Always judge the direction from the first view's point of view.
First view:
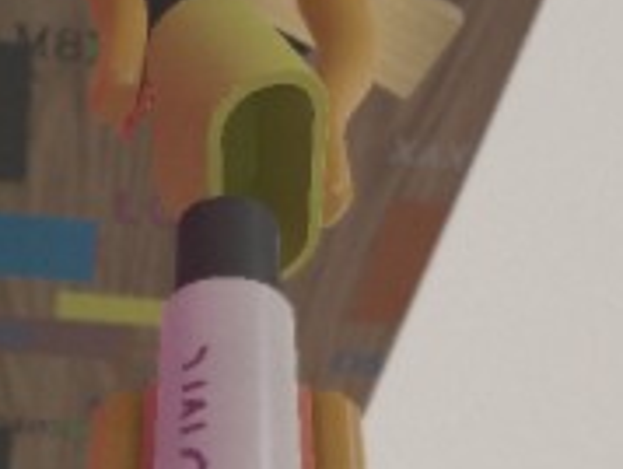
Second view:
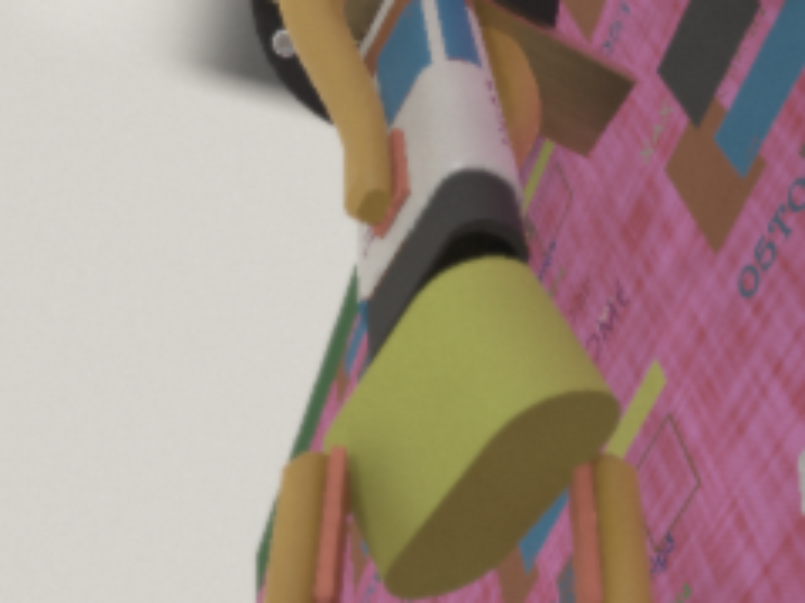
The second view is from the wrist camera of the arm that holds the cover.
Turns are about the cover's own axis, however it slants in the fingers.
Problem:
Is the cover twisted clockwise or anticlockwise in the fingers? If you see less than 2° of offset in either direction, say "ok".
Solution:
anticlockwise

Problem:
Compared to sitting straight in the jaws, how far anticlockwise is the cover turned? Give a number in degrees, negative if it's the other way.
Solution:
33
